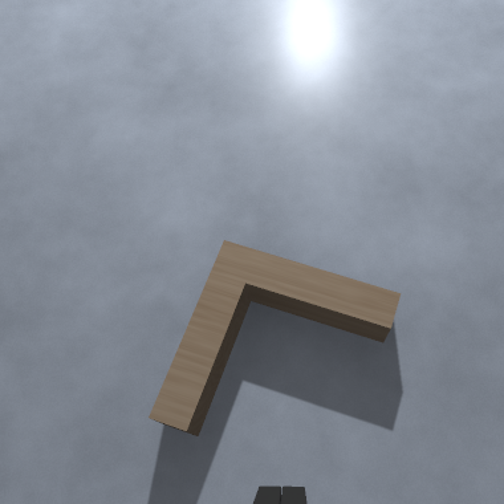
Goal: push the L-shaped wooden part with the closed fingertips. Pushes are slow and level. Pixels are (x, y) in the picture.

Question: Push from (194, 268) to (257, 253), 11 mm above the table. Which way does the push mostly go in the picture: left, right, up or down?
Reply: right

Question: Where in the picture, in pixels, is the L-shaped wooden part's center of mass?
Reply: (261, 319)

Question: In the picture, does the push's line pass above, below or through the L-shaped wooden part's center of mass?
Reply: Above it

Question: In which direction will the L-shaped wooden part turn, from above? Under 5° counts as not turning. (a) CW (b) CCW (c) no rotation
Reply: a
